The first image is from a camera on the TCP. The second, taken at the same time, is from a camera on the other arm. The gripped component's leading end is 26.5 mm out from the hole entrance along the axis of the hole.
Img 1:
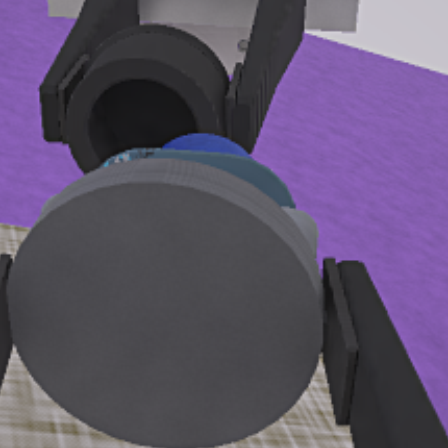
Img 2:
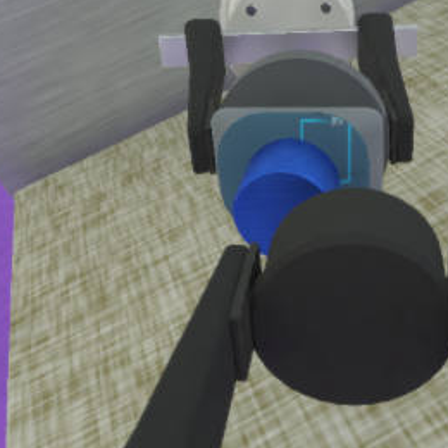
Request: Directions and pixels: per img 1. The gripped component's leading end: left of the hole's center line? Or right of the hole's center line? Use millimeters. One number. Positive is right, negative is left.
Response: 19.0
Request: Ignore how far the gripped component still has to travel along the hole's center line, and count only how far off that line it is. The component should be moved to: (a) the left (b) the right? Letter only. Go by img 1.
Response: a
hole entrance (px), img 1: (142, 134)
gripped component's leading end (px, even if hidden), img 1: (204, 187)
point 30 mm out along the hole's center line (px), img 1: (119, 183)
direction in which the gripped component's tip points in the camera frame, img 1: [0.14, -0.53, 0.83]
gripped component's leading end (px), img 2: (283, 217)
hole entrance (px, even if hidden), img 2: (355, 265)
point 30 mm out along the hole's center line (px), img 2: (357, 207)
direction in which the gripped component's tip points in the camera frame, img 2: [-0.04, 0.54, -0.84]
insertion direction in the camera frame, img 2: [-0.02, 0.53, -0.84]
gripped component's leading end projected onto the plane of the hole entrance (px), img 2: (272, 270)
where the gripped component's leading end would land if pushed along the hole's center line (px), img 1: (216, 143)
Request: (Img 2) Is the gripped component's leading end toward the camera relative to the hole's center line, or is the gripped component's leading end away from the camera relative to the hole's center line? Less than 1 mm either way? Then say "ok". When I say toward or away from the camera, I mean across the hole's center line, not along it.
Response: away
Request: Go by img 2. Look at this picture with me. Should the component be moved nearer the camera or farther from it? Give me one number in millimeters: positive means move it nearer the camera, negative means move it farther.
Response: +4.2 mm
